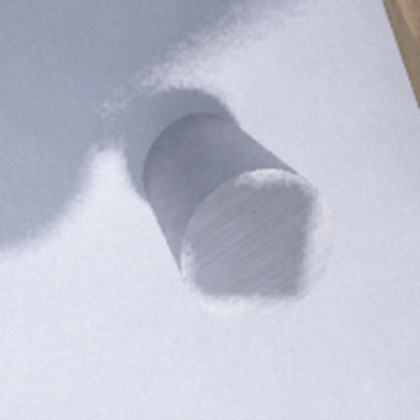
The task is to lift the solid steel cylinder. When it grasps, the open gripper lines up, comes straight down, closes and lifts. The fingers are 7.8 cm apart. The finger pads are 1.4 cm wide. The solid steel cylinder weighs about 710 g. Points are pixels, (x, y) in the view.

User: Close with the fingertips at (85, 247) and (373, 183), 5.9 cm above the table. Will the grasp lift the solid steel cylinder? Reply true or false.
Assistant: true
